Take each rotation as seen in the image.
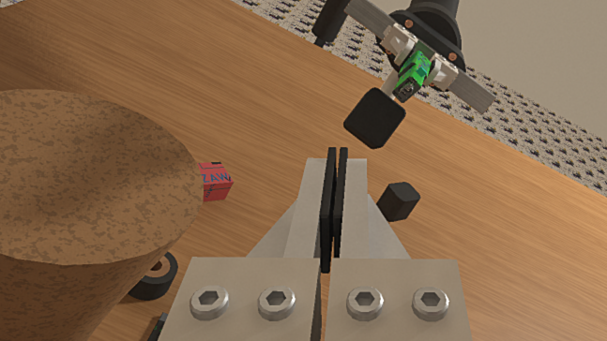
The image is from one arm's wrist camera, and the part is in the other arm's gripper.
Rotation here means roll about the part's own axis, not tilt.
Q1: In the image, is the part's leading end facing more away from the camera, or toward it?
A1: Toward
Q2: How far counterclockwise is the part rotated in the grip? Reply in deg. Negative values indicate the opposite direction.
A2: -11
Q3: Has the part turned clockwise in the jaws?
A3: Yes
